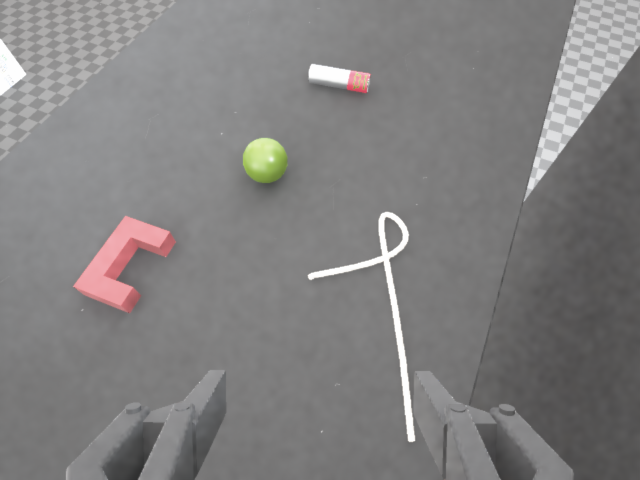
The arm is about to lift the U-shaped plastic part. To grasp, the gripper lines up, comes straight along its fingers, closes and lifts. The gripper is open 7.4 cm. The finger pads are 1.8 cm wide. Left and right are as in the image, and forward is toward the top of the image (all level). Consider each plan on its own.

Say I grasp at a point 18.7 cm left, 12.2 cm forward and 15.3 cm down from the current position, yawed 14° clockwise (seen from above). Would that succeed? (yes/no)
yes

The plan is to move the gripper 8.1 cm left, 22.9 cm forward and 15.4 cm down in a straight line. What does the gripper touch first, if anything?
The ball

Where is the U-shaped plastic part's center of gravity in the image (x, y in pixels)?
(123, 261)

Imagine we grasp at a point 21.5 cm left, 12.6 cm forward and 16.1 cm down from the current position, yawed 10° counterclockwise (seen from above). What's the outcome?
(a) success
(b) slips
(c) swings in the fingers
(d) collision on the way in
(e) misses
d

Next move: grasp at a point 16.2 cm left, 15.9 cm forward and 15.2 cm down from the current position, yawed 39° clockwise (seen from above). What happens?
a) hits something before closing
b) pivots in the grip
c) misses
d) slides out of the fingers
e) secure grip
e

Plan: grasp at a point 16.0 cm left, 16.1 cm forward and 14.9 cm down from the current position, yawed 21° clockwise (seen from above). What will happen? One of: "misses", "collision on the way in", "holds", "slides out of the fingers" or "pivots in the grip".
holds

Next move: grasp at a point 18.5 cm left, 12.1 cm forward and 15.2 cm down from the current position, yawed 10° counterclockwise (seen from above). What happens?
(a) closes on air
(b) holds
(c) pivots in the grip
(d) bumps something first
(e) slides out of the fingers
b

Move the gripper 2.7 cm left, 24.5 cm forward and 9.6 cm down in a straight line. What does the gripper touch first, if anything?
Nothing

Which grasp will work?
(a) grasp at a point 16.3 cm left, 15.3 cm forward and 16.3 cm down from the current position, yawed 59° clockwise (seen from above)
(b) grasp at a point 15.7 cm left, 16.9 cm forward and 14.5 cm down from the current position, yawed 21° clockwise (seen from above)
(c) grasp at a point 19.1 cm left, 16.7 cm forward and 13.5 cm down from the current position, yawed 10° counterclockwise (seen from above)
(b)

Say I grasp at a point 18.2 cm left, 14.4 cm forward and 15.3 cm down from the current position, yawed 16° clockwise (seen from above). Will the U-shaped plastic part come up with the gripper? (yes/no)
yes
